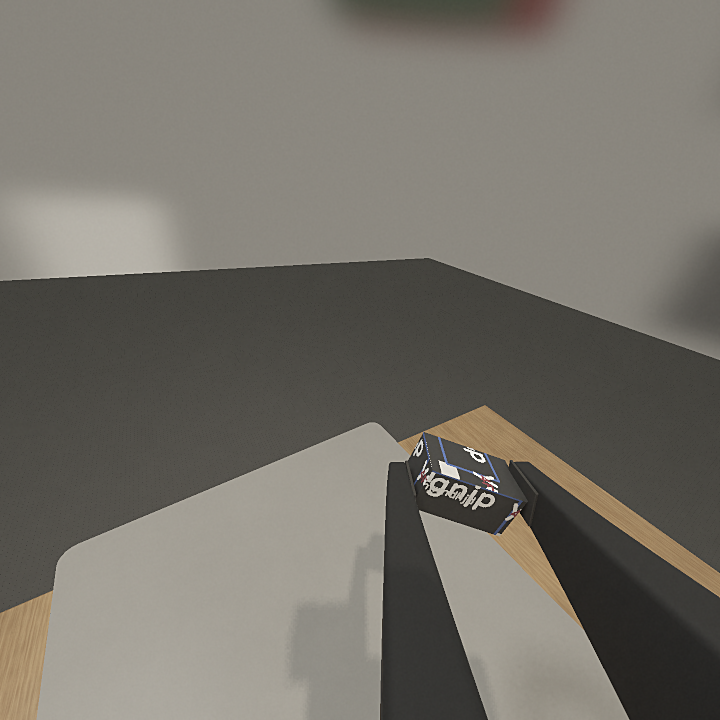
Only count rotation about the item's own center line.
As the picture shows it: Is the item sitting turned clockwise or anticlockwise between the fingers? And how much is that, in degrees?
clockwise, 20°
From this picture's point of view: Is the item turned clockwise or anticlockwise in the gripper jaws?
clockwise
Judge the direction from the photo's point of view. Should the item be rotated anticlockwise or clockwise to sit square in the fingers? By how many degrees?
anticlockwise, 20°
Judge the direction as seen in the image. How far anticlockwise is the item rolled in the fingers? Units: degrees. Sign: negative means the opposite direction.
-20
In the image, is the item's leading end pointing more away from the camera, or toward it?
away
